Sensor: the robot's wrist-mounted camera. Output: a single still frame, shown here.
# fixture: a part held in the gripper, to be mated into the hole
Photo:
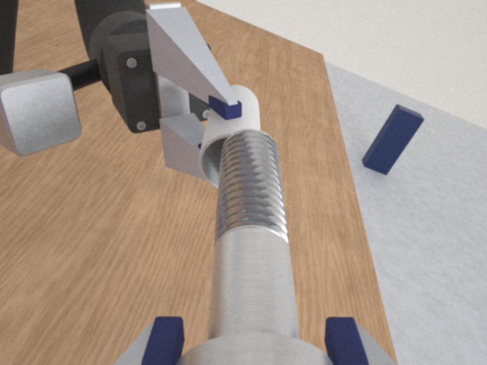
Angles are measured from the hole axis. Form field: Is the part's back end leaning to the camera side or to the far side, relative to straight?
The back end leans 8° to the far side.
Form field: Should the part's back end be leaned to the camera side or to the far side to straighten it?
The back end should be leaned 8° to the camera side.
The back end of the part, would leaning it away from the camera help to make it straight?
No
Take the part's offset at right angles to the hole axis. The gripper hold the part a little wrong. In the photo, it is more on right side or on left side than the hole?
Right side
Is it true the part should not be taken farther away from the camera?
No
